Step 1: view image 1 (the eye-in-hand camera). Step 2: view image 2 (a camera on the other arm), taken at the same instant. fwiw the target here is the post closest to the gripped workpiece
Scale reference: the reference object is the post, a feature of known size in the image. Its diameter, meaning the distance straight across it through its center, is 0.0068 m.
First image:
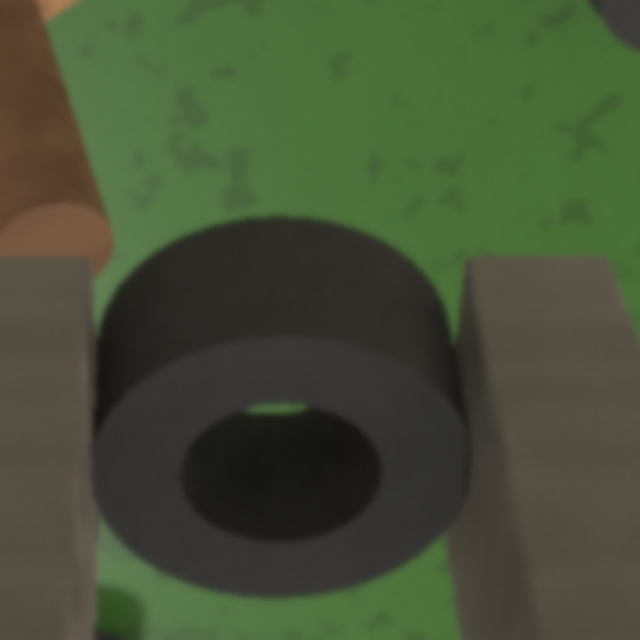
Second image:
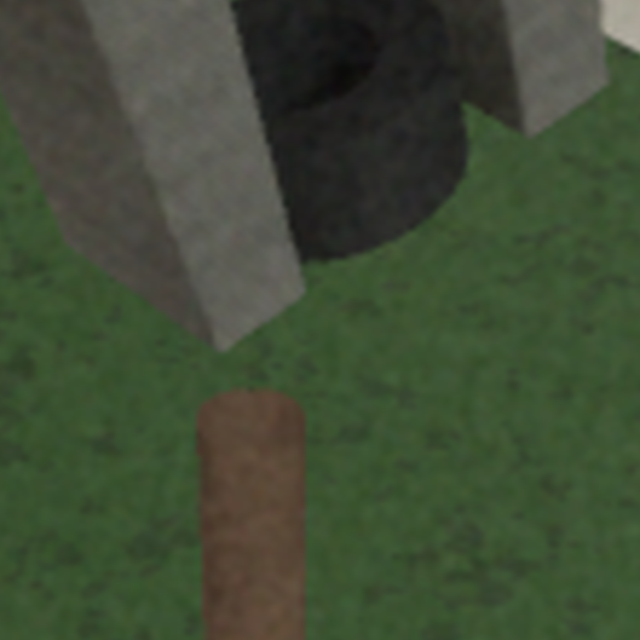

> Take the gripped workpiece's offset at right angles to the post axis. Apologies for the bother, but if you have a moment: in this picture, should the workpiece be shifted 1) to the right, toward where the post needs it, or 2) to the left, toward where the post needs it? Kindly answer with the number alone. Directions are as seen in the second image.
2
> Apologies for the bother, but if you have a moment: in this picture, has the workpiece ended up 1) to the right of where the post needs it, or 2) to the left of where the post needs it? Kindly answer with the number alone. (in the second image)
1
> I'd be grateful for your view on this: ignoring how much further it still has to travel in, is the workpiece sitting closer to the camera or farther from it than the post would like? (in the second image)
farther
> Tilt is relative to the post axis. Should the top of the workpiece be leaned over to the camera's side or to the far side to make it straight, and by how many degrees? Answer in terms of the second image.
To the far side, 8 degrees.
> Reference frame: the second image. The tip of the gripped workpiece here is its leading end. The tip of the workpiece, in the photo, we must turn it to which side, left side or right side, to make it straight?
left
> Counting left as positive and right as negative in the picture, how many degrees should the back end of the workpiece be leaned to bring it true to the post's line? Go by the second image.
-11°
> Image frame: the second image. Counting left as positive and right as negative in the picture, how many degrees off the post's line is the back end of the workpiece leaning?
11°
